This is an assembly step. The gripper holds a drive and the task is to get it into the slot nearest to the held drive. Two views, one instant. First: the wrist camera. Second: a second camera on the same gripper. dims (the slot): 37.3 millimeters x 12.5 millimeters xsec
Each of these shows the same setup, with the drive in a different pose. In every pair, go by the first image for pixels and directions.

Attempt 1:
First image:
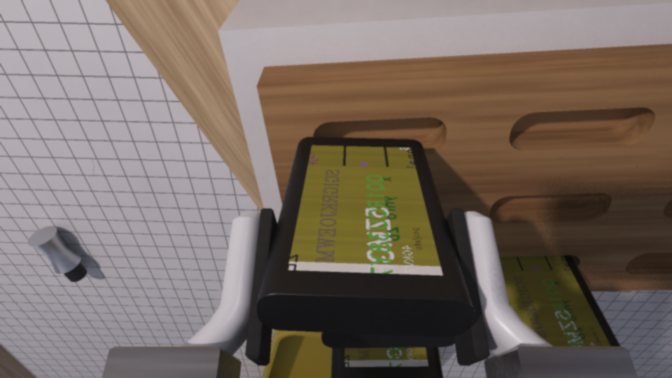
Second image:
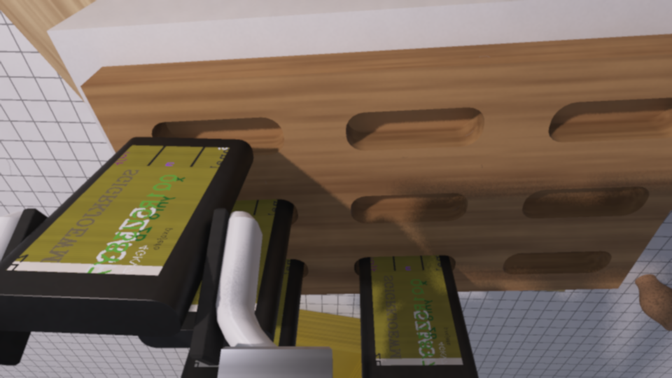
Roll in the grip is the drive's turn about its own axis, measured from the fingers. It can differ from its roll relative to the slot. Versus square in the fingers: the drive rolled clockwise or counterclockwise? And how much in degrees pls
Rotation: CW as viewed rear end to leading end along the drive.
0°
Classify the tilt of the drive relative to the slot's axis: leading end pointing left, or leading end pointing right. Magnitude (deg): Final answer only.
0°
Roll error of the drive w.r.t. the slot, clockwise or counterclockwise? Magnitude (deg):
4° clockwise
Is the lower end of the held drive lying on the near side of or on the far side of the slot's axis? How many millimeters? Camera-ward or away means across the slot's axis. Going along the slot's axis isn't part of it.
0.8 mm to the near side
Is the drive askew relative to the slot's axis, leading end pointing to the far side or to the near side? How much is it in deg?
7° to the far side
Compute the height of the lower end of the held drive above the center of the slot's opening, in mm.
6.9

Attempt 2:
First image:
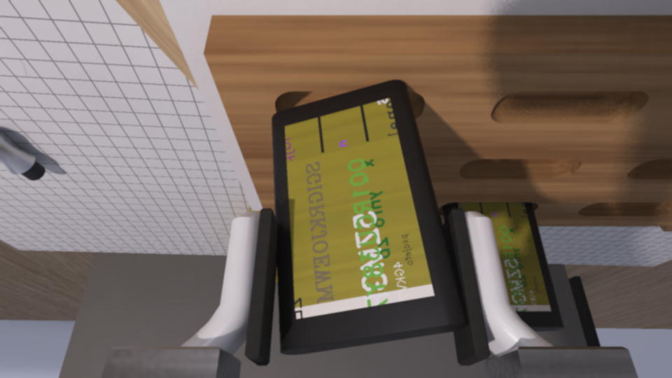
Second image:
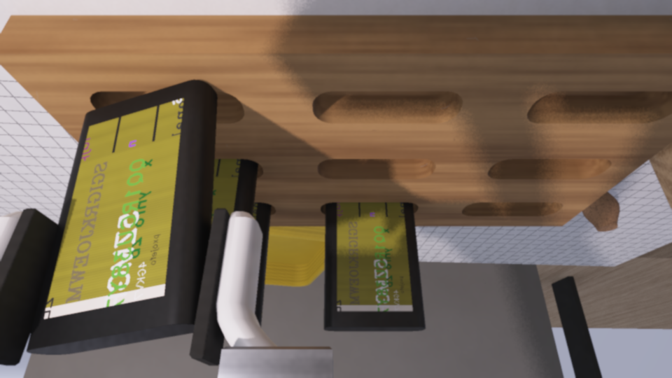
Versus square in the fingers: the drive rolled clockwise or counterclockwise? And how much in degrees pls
16° counterclockwise
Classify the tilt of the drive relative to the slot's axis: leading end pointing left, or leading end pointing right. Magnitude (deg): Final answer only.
6° left
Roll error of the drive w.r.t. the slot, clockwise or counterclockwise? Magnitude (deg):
16° counterclockwise
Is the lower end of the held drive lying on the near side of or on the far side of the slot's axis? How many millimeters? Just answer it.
3.0 mm to the near side
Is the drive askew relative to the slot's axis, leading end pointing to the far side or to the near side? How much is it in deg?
0°
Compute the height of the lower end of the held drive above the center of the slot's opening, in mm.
2.2

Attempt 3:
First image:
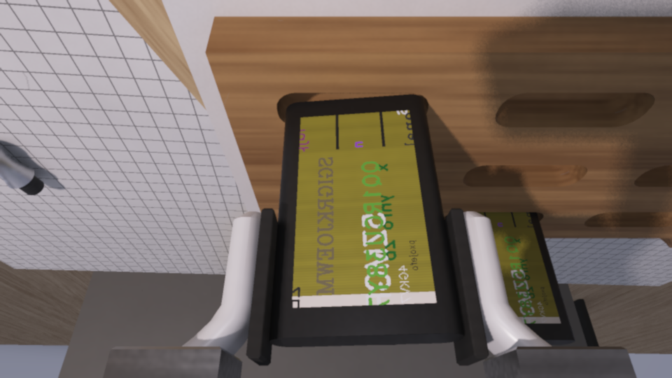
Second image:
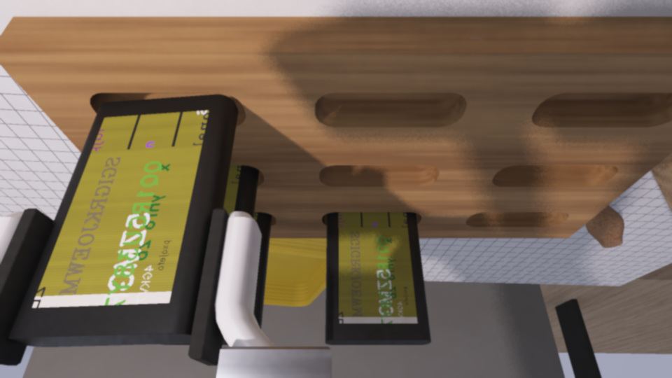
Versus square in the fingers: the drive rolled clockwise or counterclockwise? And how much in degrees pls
5° counterclockwise
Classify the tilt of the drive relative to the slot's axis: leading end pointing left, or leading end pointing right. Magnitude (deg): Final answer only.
1° left
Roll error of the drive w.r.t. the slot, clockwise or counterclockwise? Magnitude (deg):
5° counterclockwise
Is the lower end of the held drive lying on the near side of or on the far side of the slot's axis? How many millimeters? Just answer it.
0.9 mm to the near side
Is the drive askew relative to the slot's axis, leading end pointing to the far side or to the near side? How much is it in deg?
0°
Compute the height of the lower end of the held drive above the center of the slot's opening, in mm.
0.8
